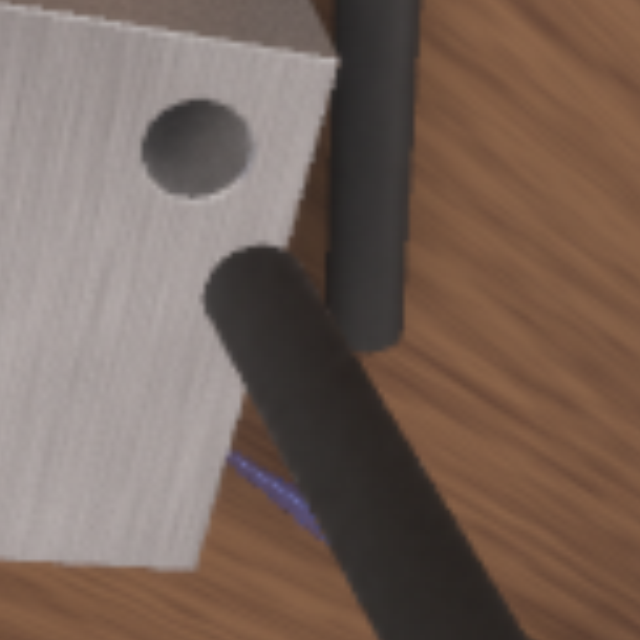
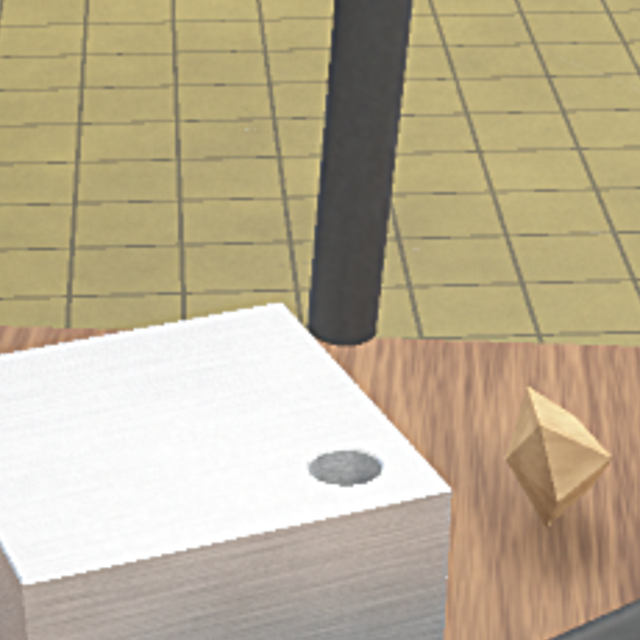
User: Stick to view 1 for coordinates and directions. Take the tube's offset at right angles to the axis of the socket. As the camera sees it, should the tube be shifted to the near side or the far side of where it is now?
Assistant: the near side

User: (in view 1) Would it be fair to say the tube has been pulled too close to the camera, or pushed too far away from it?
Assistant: pushed

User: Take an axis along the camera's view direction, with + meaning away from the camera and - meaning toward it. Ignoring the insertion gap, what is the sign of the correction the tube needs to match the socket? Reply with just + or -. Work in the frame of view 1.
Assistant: -

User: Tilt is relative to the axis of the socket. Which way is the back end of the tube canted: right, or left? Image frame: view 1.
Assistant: It's canted right.
